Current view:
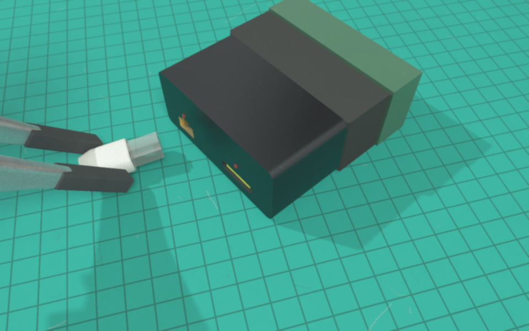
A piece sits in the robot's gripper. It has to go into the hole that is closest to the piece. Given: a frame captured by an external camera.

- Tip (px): (160, 144)
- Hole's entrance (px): (186, 127)
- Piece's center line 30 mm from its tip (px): (100, 164)
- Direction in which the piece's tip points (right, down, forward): [0.93, -0.33, 0.15]
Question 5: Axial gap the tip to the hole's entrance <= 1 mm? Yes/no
No
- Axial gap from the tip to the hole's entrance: 15.4 mm
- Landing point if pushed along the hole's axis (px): (186, 129)
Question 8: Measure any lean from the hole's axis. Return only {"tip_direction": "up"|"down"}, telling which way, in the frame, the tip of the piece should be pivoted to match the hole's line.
{"tip_direction": "up"}
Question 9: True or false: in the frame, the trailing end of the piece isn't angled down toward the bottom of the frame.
True
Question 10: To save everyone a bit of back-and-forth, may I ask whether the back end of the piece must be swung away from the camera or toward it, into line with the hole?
Toward
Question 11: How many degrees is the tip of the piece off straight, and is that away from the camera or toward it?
17°, toward the camera
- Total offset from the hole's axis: 1.1 mm
